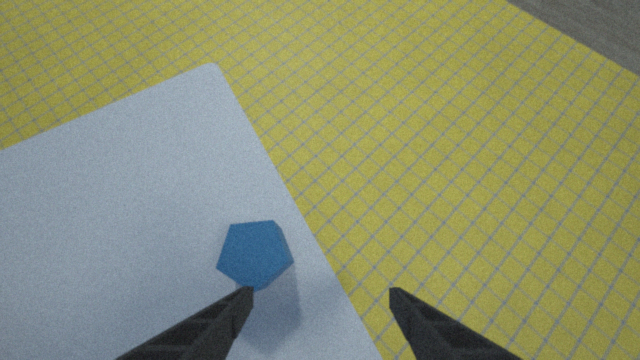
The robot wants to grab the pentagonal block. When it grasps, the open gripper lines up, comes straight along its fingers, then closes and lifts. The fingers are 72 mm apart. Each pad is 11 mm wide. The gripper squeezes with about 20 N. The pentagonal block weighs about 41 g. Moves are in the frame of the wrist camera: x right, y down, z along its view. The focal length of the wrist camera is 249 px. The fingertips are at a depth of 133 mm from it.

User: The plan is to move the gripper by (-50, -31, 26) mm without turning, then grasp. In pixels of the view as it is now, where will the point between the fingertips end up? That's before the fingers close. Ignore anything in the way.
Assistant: (243, 228)

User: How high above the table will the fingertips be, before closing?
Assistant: 33 mm

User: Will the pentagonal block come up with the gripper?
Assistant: Yes

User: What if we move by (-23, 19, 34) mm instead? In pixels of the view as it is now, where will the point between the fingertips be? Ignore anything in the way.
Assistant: (287, 301)

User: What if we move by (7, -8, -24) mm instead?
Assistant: (336, 303)

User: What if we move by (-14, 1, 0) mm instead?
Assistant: (295, 298)

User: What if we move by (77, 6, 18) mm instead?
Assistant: (448, 293)

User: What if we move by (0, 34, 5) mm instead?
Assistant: (321, 353)
